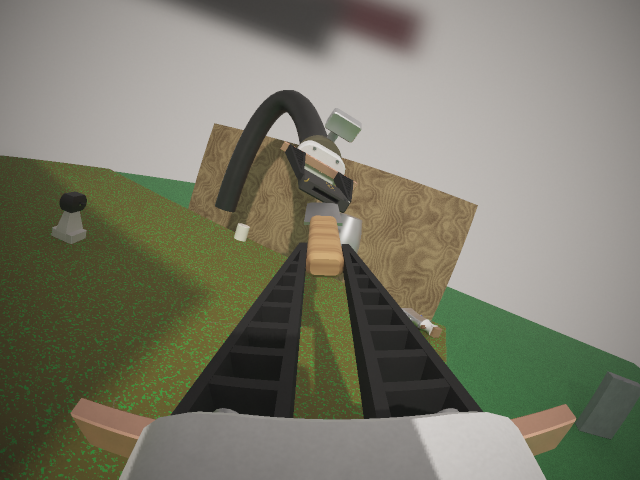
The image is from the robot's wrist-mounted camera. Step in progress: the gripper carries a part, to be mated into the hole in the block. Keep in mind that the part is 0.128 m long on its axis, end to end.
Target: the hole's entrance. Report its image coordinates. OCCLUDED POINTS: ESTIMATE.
(325, 195)
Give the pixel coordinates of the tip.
(322, 203)
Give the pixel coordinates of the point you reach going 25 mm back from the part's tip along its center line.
(322, 210)
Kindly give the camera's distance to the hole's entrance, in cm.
27.8 cm
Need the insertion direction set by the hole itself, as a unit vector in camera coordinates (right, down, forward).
[-0.09, -0.32, 0.94]
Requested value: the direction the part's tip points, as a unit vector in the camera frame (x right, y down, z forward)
[0.00, -0.31, 0.95]
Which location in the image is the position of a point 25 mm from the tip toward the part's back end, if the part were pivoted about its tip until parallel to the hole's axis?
(325, 210)
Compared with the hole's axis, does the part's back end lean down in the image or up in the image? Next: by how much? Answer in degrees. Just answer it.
1 deg up
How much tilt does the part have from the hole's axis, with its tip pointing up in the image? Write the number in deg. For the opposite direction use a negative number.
-1
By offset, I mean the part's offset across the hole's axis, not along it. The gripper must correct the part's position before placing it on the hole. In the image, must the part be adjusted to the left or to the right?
To the right
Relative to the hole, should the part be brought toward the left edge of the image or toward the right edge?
It should be brought toward the right edge.
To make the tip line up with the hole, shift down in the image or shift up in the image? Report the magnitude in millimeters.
2.3 mm up
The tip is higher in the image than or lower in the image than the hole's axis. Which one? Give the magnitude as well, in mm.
2.3 mm lower
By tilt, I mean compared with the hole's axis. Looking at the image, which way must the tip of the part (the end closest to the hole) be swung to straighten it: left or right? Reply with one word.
left
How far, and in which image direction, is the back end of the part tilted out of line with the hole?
5° to the left
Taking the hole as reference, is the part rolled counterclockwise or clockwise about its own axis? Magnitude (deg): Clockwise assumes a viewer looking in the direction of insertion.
28 deg counterclockwise
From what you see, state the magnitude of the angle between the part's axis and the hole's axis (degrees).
5
